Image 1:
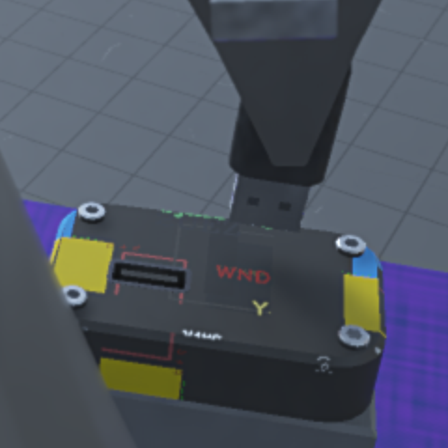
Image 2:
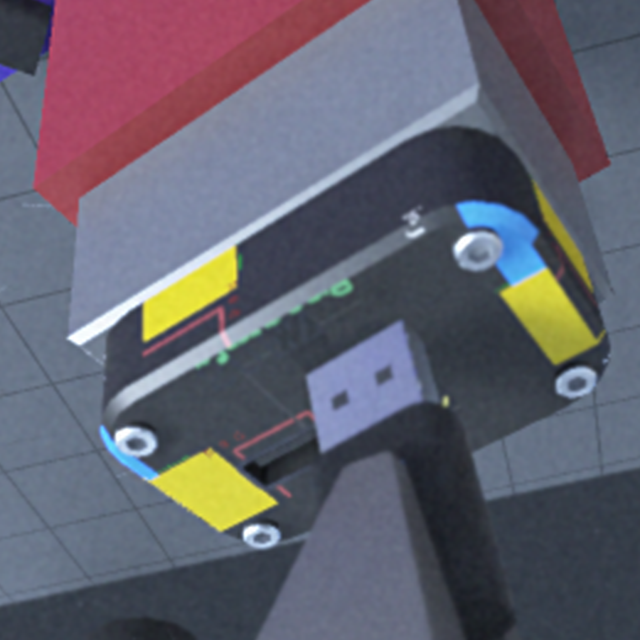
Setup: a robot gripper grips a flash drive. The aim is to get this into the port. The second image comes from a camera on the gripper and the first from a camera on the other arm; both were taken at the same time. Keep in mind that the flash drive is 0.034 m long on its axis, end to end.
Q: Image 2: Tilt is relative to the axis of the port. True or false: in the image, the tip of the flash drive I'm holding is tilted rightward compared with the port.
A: False

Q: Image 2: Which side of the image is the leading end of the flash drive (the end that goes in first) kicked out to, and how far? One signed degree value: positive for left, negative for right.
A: 4°

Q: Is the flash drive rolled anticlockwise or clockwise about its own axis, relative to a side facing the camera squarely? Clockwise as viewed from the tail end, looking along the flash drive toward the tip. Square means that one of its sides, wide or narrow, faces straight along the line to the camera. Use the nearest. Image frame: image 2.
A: Anticlockwise

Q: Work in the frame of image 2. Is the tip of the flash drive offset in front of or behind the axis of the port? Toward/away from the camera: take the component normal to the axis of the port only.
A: In front

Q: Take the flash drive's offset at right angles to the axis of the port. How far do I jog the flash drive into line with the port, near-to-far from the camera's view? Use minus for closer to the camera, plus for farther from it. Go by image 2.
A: +20.4 mm
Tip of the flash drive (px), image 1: [264, 219]
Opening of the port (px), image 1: [149, 275]
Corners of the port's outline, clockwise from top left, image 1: [114, 261], [186, 271], [184, 290], [111, 279]
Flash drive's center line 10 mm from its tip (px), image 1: [274, 176]
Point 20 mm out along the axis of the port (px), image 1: [158, 182]
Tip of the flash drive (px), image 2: [364, 358]
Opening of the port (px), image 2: [294, 455]
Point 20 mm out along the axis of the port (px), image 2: [304, 592]
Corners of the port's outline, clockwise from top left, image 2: [240, 466], [324, 423], [347, 444], [265, 486]
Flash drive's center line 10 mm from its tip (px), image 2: [381, 431]
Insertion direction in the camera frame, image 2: [-0.11, -0.81, 0.58]
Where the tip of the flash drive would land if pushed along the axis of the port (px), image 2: [359, 322]
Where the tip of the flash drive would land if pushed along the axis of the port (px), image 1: [260, 242]

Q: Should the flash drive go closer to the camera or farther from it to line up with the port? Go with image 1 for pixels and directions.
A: Closer

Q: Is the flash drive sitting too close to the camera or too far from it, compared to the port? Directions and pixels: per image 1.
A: Too far
